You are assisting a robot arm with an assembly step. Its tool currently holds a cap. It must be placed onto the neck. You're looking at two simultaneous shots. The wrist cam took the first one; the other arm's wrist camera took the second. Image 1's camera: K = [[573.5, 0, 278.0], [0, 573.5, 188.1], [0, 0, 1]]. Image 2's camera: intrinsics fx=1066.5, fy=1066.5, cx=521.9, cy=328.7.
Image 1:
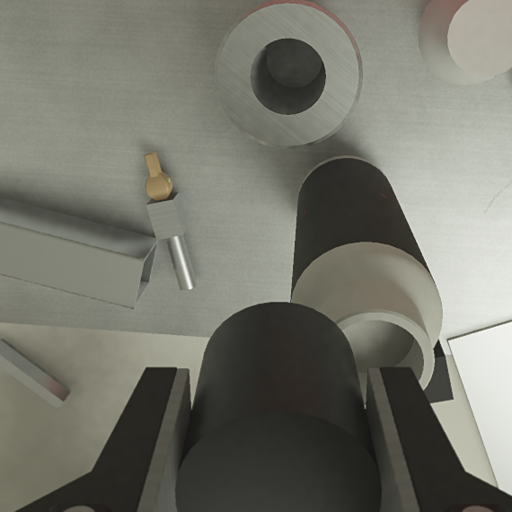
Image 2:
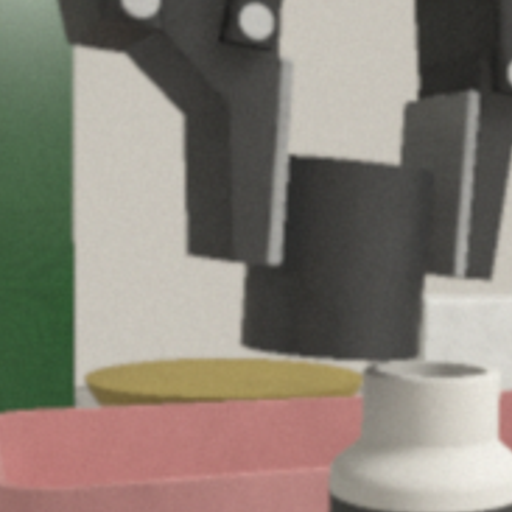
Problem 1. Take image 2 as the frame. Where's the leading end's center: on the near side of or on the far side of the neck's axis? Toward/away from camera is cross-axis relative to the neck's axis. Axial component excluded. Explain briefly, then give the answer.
Image 2: leading end at (330, 350), neck at (431, 369)
Image 1: leading end at (278, 369), neck at (373, 364)
Let g be the gap along the axis, d the offset away from image 2's camera, and s the offset to the right in image 2
s ≈ -16.6 mm
In image 2 it looks 2.5 mm out along the axis: 0.99 g + 0.14 d + 0.01 s = 2.5
In image 1 it looks -1.4 mm out along the axis: 0.57 g - 0.66 d + 0.49 s = -1.4
Solving: g = 3.7 mm, d = -7.0 mm
=> near side
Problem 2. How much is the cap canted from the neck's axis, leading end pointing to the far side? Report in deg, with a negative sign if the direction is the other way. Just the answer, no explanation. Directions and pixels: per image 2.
-1
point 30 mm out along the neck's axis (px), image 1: (395, 489)
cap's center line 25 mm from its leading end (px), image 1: (278, 472)
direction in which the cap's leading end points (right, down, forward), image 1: [0.00, -0.29, 0.96]
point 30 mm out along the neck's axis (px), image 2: (437, 190)
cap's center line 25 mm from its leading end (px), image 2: (342, 194)
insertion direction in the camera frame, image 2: [-0.04, 0.99, 0.10]
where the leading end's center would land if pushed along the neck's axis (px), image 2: (330, 373)
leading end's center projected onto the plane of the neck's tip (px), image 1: (279, 357)
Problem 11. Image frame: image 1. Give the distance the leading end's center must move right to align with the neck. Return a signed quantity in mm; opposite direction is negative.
17.9
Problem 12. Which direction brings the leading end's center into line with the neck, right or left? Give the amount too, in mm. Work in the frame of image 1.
right, 17.9 mm
